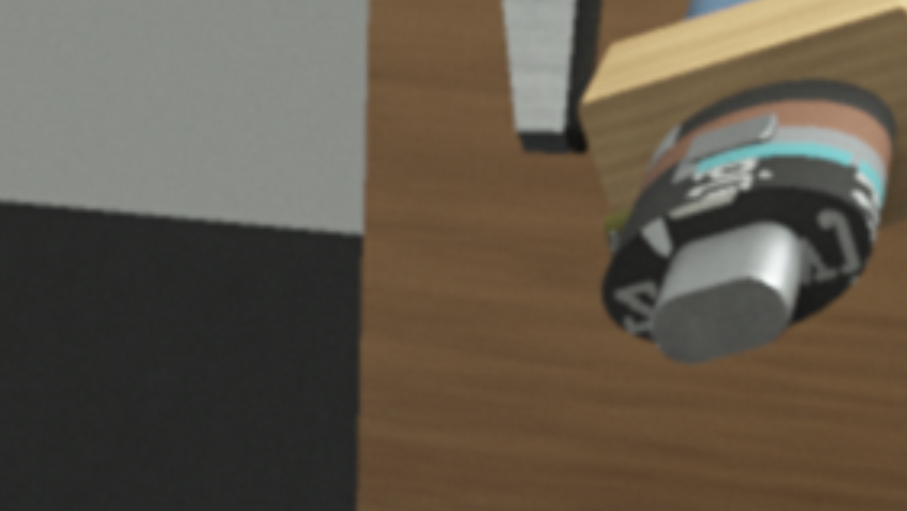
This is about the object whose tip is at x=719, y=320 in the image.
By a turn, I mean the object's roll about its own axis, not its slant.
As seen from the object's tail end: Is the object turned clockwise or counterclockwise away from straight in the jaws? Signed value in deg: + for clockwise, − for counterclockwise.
19.9

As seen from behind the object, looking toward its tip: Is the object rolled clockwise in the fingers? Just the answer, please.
Yes

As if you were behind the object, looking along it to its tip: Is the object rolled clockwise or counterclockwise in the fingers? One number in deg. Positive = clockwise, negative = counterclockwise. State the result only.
19.9
